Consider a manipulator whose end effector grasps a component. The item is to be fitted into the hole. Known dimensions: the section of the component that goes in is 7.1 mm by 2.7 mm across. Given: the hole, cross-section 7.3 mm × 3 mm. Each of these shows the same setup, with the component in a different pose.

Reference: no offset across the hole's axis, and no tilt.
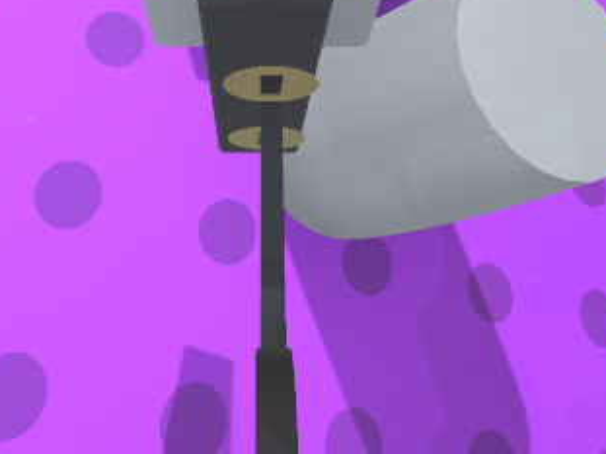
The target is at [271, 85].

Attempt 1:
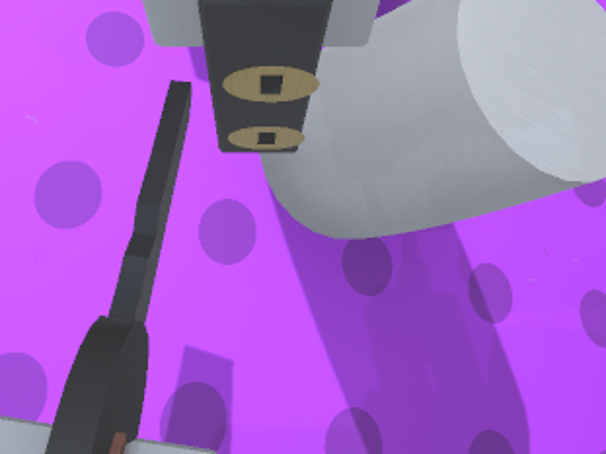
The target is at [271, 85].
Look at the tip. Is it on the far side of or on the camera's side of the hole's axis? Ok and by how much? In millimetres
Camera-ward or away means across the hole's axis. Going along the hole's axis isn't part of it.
1 mm to the camera's side
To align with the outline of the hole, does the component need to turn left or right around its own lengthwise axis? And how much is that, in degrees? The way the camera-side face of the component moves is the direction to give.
1° right
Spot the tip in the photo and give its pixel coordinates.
[181, 85]
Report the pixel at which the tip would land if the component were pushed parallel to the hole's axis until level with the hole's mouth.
[182, 78]
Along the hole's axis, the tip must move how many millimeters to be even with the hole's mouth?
1 mm

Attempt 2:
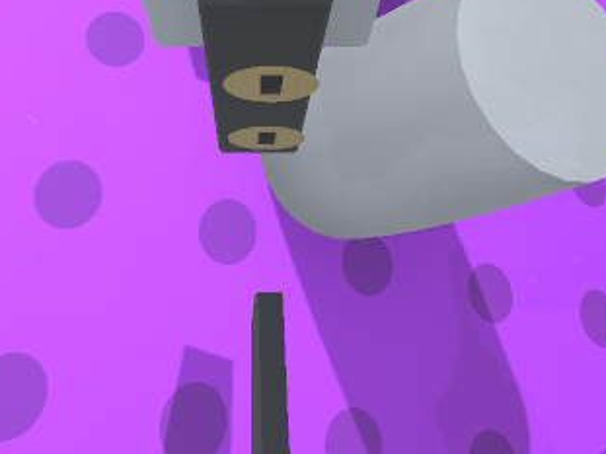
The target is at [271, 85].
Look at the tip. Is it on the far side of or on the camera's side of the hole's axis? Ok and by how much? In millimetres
4 mm to the camera's side
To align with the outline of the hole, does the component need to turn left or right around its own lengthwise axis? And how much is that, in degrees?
9° left
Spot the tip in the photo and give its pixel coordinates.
[268, 293]
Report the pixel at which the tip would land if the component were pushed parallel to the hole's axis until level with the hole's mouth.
[267, 73]
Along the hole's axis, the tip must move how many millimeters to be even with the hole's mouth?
26 mm

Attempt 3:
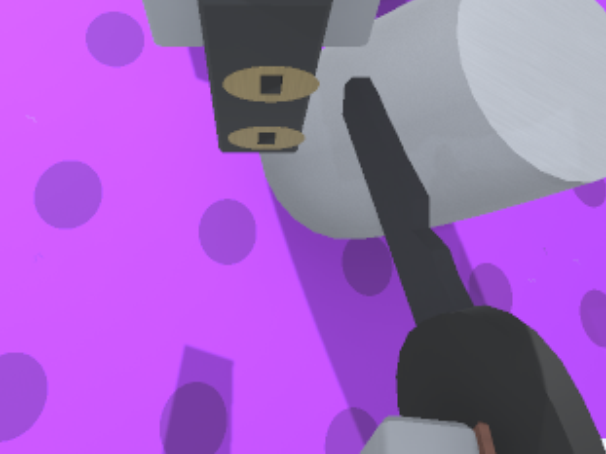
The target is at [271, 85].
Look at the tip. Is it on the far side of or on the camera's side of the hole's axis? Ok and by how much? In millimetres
2 mm to the camera's side
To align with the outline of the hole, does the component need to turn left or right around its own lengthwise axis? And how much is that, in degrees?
25° left
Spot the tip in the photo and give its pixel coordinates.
[356, 80]
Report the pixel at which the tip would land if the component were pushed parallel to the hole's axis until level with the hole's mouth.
[356, 76]
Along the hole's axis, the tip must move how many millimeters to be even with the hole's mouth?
1 mm

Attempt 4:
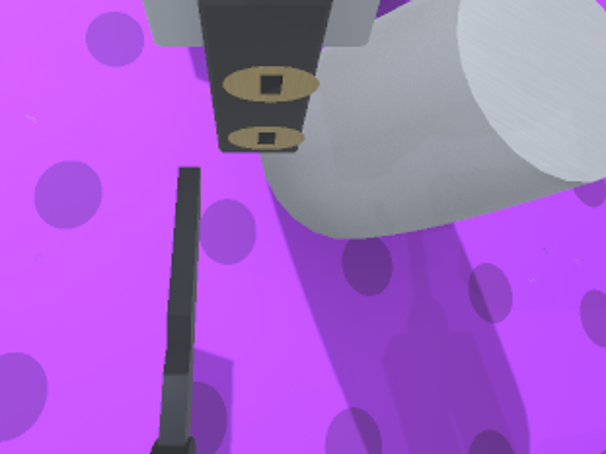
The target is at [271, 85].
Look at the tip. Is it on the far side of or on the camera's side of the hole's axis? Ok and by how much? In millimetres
2 mm to the far side
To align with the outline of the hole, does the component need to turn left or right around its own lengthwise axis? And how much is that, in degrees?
0°
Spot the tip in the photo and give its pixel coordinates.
[190, 169]
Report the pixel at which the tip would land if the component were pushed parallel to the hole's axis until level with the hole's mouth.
[194, 87]
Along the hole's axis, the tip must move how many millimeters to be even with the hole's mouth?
11 mm

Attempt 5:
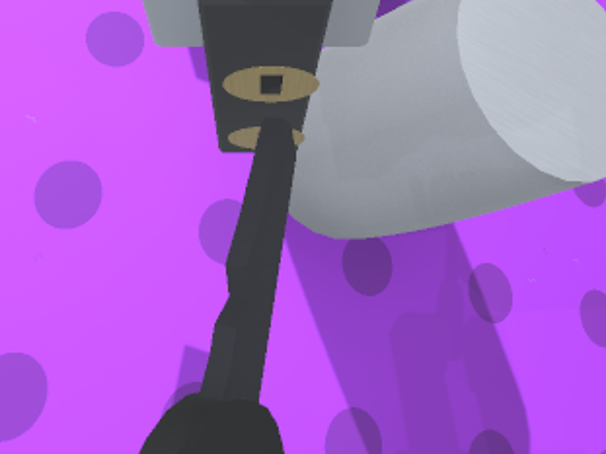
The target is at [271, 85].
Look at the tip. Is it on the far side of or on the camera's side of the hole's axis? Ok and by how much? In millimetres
7 mm to the camera's side
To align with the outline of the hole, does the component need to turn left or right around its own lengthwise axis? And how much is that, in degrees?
31° right
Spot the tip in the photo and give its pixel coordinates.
[277, 121]
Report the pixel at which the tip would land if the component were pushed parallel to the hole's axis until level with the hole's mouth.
[276, 64]
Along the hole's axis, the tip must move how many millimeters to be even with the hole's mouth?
7 mm

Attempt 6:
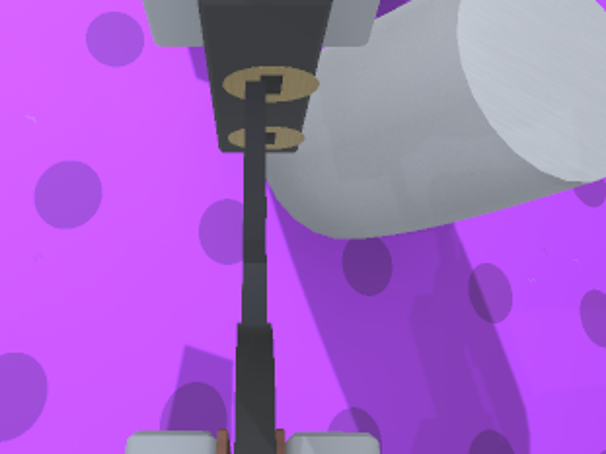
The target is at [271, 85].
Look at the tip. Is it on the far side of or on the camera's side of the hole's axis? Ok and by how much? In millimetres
1 mm to the camera's side
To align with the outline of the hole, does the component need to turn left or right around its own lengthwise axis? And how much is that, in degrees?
1° left
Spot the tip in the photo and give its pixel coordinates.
[255, 83]
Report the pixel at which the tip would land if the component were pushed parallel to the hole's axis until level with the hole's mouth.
[255, 81]
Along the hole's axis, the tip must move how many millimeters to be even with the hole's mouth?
0 mm

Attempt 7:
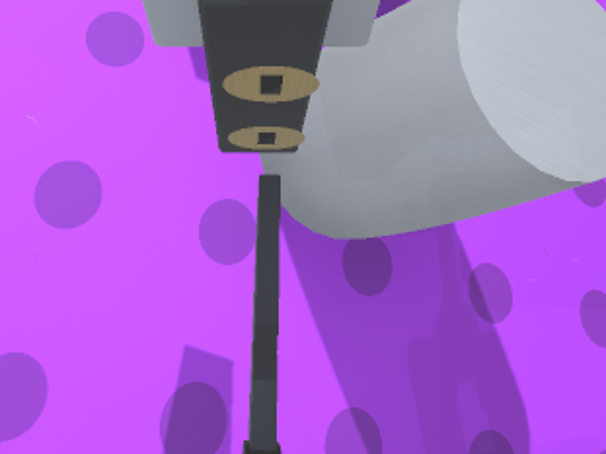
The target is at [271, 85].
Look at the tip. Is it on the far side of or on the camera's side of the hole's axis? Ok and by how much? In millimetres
3 mm to the far side
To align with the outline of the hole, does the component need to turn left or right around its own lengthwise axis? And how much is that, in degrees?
2° left
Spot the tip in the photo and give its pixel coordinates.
[269, 176]
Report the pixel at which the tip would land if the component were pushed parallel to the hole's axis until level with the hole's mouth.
[269, 91]
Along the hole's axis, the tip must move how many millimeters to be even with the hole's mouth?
12 mm
